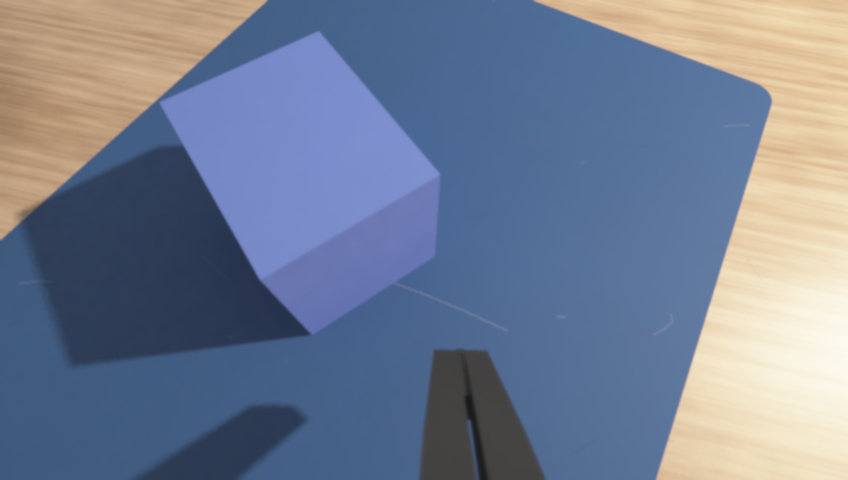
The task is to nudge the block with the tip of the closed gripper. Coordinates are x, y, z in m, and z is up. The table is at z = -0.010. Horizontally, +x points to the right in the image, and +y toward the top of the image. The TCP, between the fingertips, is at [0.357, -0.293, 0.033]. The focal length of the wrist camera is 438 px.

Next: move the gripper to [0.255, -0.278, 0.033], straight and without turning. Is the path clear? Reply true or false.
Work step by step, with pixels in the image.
Path of the gripper's tip: [459, 359] to [96, 305]
Height above the table: 0.043 m to 0.043 m
Nothing is in the way.
Answer: true
